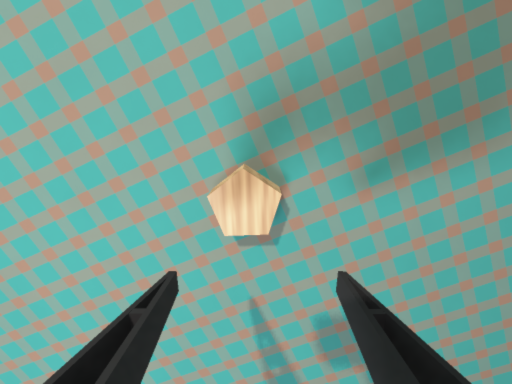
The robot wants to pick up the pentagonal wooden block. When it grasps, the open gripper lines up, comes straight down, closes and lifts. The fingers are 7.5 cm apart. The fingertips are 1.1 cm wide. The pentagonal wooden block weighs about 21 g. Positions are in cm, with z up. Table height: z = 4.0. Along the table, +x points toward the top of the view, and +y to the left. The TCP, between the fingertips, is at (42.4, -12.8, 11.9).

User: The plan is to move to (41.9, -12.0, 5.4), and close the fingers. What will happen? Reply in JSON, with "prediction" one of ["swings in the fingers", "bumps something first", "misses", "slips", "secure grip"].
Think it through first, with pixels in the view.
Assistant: Open fingertips: (195, 231) and (296, 231)
Their height above the table: 1.4 cm
Way in: clear.
The fingers overlap it by 0.6 cm from their tips.
Width at the pads: 3.5 cm
Once gripped, the pads press on it about 20° from head-on.
Weight: about 21 g
Center of mass: (245, 202), 2.0 cm horizontally from the middle of where it's gripped
The pads can hold that.
Answer: {"prediction": "secure grip"}

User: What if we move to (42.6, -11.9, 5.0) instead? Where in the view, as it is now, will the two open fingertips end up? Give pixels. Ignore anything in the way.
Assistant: (194, 220) and (294, 220)

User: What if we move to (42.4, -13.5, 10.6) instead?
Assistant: (198, 264) and (341, 265)

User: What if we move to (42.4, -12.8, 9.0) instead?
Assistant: (193, 249) and (320, 249)
